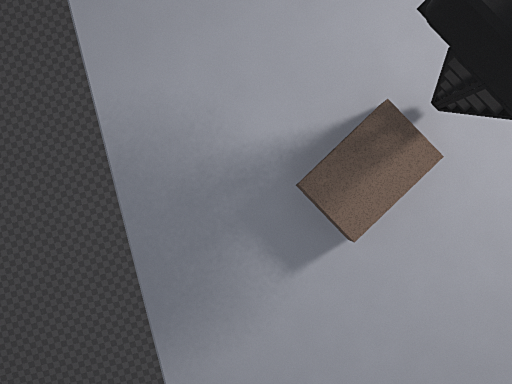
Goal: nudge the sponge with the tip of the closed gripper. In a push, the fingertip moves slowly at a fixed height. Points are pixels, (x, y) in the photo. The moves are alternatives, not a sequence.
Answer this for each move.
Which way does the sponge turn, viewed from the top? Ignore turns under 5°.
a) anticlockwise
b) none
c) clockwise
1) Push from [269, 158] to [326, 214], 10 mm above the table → a
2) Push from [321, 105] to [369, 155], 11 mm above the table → c
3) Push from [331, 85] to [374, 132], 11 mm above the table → c
